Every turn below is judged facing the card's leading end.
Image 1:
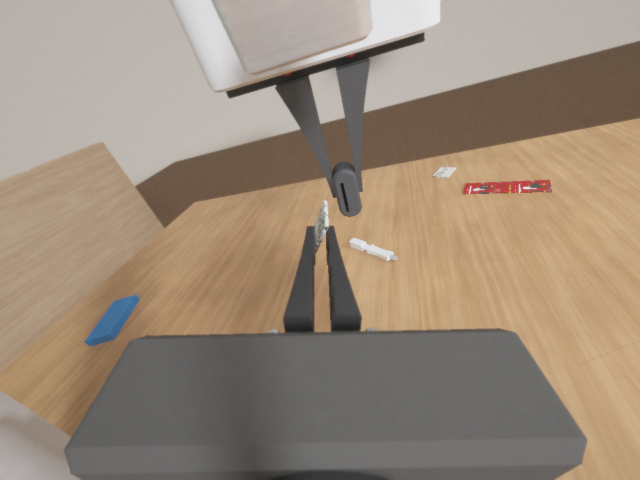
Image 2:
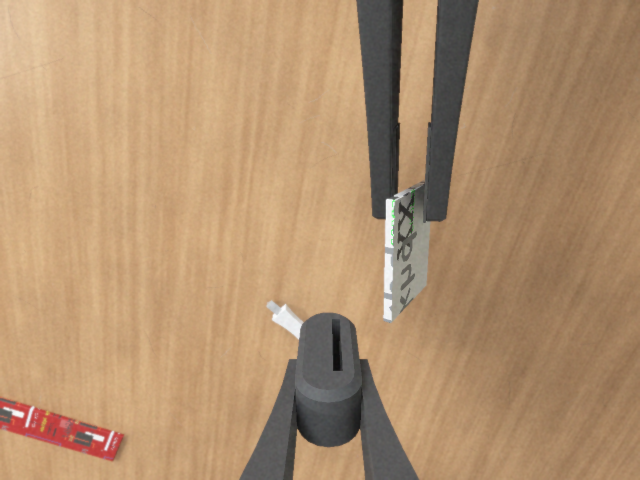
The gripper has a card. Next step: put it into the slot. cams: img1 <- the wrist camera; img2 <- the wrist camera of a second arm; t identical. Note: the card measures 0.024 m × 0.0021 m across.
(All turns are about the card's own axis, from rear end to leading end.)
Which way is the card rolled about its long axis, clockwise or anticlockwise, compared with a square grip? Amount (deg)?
Anticlockwise, 21°
